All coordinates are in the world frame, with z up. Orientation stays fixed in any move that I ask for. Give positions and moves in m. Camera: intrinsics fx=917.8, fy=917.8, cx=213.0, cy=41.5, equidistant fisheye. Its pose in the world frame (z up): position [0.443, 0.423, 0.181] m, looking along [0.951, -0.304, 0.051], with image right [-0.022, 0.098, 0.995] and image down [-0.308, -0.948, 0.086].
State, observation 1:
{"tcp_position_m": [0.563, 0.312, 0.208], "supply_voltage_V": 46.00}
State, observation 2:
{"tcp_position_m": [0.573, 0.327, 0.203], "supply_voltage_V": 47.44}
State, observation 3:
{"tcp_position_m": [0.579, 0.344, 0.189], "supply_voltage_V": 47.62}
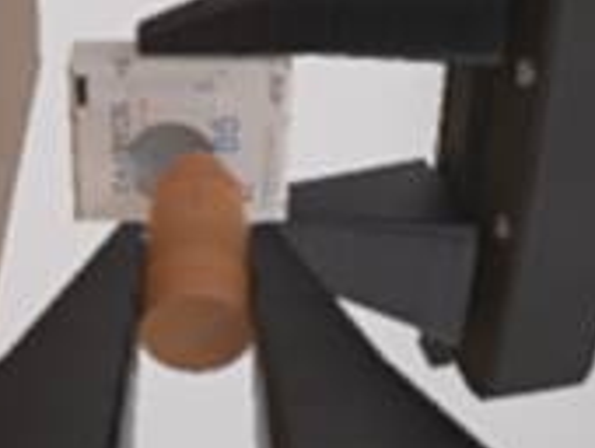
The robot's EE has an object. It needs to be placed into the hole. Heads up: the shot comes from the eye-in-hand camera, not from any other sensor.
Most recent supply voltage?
47.62 V
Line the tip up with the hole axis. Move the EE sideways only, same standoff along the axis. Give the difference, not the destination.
[0.000, 0.000, -0.005]
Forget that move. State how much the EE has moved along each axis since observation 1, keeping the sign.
[0.016, 0.032, -0.019]
